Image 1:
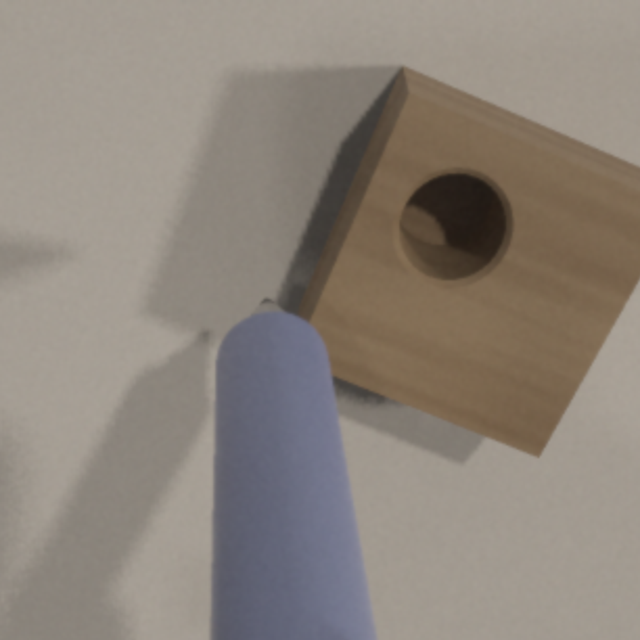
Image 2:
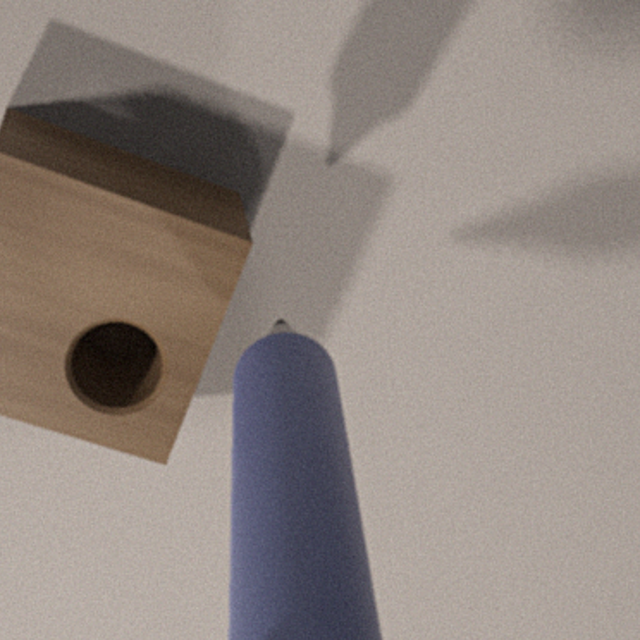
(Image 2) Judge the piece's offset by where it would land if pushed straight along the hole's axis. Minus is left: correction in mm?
-31.5 mm

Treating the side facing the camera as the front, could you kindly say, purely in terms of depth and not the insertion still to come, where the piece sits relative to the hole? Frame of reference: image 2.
In front of it

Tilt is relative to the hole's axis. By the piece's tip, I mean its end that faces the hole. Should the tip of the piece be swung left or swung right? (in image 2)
It should be swung left.

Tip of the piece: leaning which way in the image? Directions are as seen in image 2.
Right

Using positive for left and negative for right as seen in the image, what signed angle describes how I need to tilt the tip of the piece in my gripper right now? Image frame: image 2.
4°

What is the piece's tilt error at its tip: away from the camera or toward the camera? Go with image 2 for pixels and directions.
The tip is off by 3° away from the camera.

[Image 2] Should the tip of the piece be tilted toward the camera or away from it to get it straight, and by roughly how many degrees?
Toward the camera, 3°

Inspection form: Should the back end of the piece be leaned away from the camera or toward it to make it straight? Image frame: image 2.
The back end should be leaned 3° away from the camera.
